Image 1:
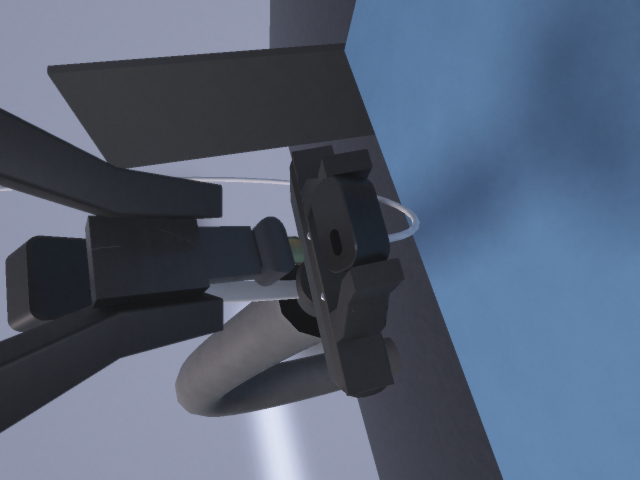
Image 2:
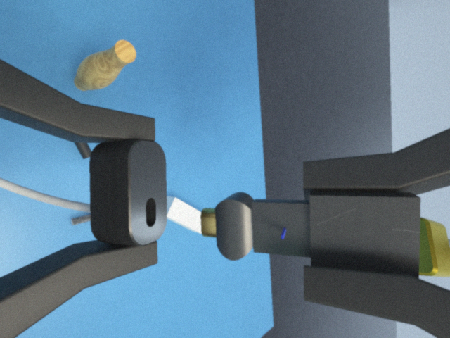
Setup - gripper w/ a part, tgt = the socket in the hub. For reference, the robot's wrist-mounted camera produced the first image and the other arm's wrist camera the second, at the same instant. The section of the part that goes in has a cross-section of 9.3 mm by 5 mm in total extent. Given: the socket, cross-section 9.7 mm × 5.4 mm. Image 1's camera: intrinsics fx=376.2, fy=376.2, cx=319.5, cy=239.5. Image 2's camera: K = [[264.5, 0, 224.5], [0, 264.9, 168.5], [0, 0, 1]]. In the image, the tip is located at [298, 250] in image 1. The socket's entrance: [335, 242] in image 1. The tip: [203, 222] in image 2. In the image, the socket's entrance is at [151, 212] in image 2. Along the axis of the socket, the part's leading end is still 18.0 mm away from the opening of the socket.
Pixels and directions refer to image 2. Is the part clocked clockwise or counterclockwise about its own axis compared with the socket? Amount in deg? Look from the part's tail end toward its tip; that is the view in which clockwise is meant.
Counterclockwise, 5 deg

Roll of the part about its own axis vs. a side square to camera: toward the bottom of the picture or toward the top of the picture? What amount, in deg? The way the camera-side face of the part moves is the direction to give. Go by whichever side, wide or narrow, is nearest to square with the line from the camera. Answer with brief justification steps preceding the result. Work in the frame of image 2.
Across its tip, its midline runs from [203, 208] to [204, 235]
Square to the camera, that would run from [204, 208] to [202, 236]
So it's rolled about 18° toward the bottom of the picture
=> Down, 18 deg

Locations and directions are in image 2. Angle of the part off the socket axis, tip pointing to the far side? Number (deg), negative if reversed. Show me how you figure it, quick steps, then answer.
Tip at [203, 222]
50 mm back along its center line: [384, 232]
If it were straight, that would be at [386, 233]
The difference has a component of 1.8 px to the far side
At about 0.75 px/mm, that's 1.8 / 0.75 = 2.4 mm
Its tail end leans asin(2.4 / 50) = 3° that way, so its tip points to the near side
=> -3

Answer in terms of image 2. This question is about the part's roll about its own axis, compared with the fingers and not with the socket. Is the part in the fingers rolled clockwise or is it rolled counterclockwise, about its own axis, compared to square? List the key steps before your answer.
Across its tip, its midline runs from [203, 208] to [204, 235]
Square in the fingers, that would run from [205, 208] to [202, 236]
So it's rolled about 26° counterclockwise
=> Counterclockwise

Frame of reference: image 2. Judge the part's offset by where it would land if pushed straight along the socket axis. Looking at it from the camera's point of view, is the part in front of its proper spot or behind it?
behind

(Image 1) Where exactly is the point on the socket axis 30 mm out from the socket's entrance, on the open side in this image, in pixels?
[258, 246]

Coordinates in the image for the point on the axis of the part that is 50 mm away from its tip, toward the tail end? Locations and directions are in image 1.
[123, 259]

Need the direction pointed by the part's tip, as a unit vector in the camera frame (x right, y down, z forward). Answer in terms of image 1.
[0.78, -0.03, 0.62]

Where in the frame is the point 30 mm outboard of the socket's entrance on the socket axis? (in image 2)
[236, 216]

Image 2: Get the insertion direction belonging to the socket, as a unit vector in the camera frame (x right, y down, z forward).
[-0.93, 0.02, 0.37]

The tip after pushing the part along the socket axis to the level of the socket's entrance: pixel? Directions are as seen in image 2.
[156, 219]

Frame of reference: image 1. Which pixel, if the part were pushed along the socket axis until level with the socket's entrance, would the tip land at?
[342, 247]

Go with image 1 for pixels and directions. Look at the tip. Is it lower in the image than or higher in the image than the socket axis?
Lower

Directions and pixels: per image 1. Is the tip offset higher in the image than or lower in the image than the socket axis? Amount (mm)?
Lower, 1.9 mm
